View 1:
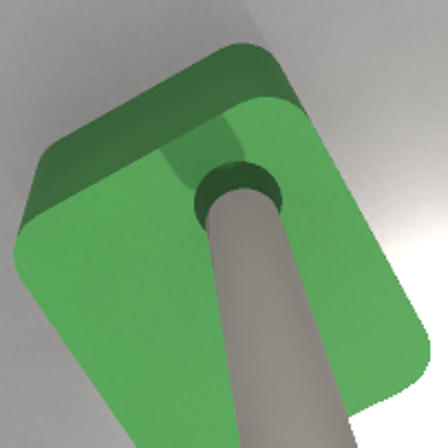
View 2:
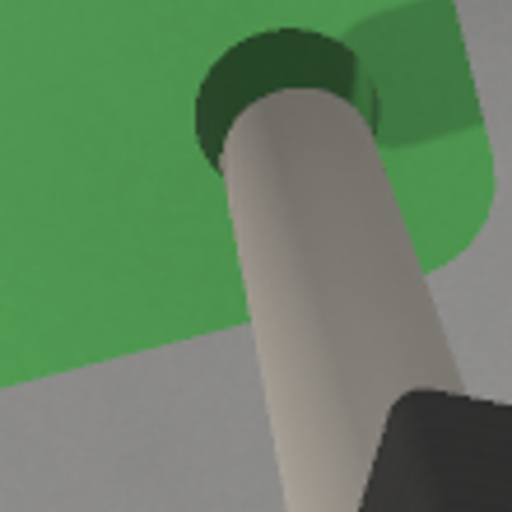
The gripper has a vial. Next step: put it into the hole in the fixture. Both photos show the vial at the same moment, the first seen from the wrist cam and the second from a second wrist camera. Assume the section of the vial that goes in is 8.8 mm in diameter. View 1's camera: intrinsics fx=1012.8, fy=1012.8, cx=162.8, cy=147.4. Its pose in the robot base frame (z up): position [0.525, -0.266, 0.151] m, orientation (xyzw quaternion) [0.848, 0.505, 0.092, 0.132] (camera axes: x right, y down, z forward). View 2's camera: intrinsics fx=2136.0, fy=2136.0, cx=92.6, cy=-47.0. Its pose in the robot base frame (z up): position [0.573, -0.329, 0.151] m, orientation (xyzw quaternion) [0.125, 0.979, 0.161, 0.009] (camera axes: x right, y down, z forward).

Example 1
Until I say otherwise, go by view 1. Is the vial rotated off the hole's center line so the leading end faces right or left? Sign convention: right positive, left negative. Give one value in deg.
0

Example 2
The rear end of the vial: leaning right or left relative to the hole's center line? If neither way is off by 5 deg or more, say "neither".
neither
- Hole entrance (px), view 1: [238, 203]
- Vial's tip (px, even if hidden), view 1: [242, 220]
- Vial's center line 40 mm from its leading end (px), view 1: [288, 407]
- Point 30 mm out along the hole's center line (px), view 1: [266, 317]
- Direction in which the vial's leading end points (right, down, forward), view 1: [-0.02, -0.32, 0.95]
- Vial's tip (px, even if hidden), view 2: [296, 152]
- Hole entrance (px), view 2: [286, 115]
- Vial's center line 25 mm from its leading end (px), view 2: [357, 371]
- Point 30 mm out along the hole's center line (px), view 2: [356, 367]
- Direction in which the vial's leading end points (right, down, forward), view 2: [-0.02, -0.32, 0.95]
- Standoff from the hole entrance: 5.5 mm
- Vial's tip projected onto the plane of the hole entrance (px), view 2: [286, 115]
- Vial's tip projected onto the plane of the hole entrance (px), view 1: [238, 203]

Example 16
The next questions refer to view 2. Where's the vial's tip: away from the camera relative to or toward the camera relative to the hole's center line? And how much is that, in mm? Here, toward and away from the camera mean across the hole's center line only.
0.0 mm
